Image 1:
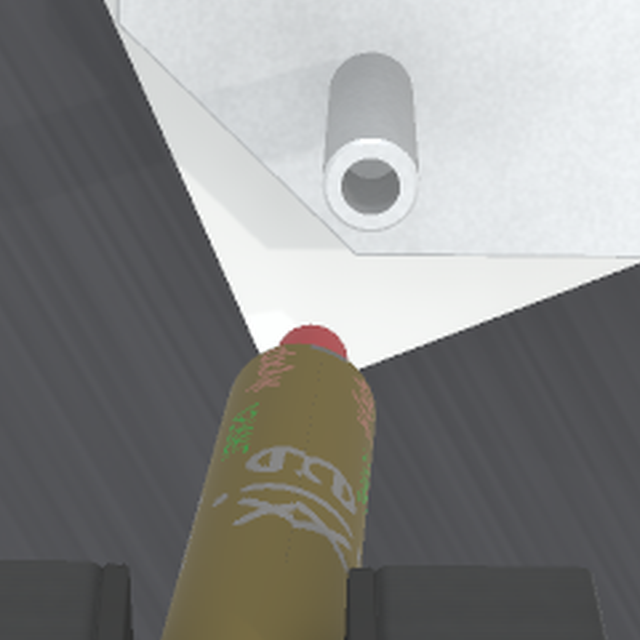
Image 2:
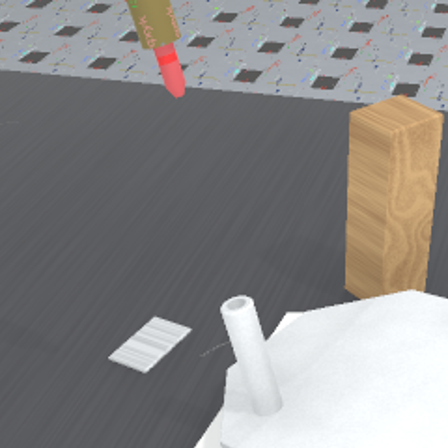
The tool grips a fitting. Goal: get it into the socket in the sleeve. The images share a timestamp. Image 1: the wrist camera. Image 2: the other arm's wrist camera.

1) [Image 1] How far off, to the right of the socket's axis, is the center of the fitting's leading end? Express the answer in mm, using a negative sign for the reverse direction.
-4

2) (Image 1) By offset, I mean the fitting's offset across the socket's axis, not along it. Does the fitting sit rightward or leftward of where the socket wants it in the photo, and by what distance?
Leftward, 4 mm

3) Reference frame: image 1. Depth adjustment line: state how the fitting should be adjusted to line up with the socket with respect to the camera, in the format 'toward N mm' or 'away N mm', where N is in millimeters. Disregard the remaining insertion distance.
away 4 mm

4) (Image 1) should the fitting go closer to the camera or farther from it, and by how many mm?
farther from the camera, 4 mm
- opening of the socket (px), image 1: [370, 186]
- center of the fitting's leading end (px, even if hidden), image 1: [314, 345]
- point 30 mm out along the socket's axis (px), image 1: [370, 308]
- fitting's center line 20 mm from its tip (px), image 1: [288, 480]
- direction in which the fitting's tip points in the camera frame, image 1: [0.07, -0.20, 0.98]
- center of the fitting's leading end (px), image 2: [179, 95]
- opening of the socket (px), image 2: [236, 304]
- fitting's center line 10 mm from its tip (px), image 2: [163, 46]
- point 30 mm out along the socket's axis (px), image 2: [200, 189]
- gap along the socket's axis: 49 mm
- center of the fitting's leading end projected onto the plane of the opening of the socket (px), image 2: [239, 292]
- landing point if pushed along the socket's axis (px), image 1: [329, 136]
